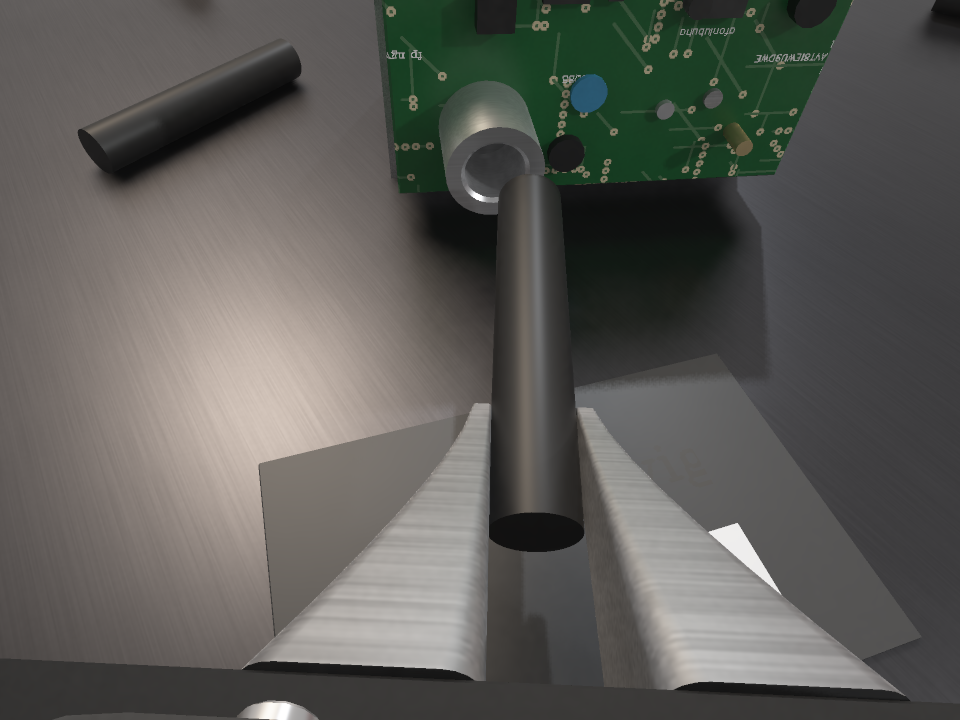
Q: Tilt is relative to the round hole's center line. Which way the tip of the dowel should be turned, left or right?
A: It should be turned to the left.

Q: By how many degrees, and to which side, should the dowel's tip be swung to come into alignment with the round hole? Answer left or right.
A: 9 degrees, left

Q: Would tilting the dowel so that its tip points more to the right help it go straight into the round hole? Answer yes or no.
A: no

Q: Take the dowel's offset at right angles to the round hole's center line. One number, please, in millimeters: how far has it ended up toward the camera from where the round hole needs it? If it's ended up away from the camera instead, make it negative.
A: -2.2 mm

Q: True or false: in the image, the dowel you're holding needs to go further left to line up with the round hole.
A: True

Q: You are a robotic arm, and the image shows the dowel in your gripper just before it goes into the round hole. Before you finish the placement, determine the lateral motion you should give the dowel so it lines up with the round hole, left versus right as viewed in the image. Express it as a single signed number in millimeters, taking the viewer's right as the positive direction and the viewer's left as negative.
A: -4.7 mm

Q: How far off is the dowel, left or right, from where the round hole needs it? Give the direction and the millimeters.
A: 4.7 mm right
